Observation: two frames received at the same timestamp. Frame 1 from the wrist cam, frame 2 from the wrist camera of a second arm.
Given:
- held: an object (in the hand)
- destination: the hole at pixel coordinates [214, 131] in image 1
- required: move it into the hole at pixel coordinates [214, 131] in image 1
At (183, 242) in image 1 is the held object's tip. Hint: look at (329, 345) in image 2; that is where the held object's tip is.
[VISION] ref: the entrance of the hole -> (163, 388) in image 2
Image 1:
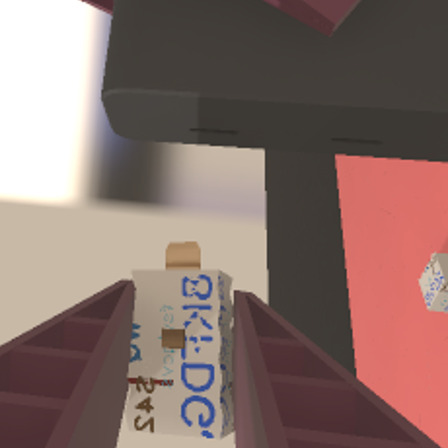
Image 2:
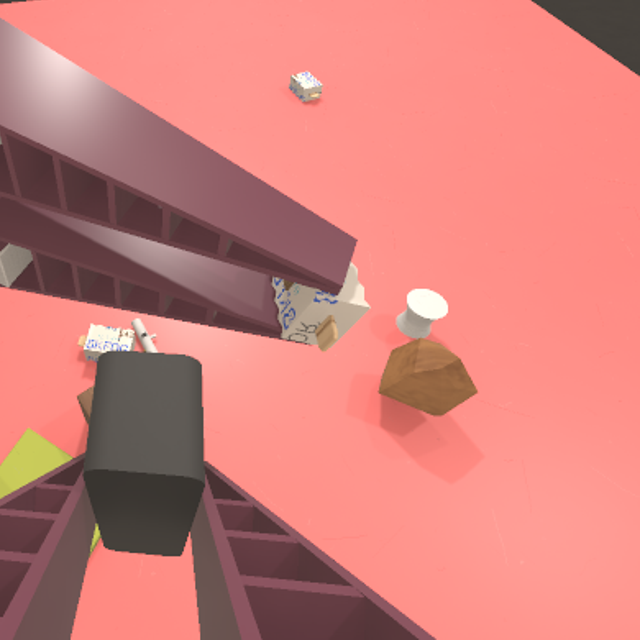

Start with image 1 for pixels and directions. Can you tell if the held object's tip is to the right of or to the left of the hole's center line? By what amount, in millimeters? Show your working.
Tip at (183, 242), hole at (214, 131)
Gap along the axis ≈ 11.3 mm
Pushed straight in, it lands at (186, 188)
Its miss has a component of 24.6 px to the left
Scale that way ≈ 5.36 px/mm
Offset = 24.6 / 5.36 = 4.6 mm
So: 4.6 mm left

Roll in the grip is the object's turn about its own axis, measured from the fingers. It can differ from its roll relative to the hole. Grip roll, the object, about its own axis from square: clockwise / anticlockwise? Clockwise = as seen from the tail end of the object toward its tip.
anticlockwise

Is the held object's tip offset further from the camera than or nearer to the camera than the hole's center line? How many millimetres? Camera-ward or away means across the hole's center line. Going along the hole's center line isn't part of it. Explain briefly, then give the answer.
Image 1: tip at (183, 242), hole at (214, 131)
Image 2: tip at (329, 345), hole at (163, 388)
Let g be the gap along the axis, d the offset away from image 1's camera, and s the offset to the right in image 1
s ≈ -4.6 mm
In image 1 it looks 23.1 mm out along the axis: 0.94 g + 0.33 d + 0.01 s = 23.1
In image 2 it looks 38.0 mm across the axis (right is positive): 1.0 d - 0.02 s = 38.0
Solving: g = 11.3 mm, d = 37.9 mm
So: 37.9 mm further

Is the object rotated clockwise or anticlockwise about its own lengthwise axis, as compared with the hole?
anticlockwise

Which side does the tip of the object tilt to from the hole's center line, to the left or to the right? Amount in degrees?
3 degrees left

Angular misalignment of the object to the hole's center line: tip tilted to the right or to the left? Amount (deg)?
3 degrees left
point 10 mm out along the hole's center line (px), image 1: (212, 195)
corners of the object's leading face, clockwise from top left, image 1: (169, 242), (196, 241), (197, 242), (170, 243)
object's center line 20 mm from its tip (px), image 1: (182, 352)
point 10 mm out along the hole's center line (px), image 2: (164, 350)
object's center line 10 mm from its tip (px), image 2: (320, 310)
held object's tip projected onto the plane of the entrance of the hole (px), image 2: (339, 391)

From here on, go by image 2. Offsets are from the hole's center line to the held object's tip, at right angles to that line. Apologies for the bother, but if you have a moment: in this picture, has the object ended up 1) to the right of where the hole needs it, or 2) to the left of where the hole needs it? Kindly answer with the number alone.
1

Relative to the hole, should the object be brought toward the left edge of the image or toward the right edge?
It should be brought toward the left edge.
